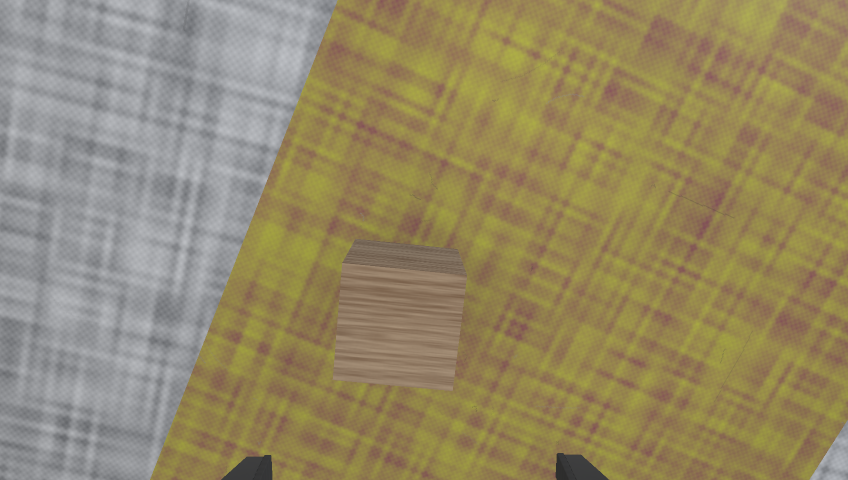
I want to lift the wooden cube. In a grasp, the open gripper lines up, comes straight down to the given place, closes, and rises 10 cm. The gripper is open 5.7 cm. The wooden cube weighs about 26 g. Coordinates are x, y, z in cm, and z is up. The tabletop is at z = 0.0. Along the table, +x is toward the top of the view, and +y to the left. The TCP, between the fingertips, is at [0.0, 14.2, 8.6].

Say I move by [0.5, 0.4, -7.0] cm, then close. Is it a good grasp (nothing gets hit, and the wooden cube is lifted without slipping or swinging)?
Yes
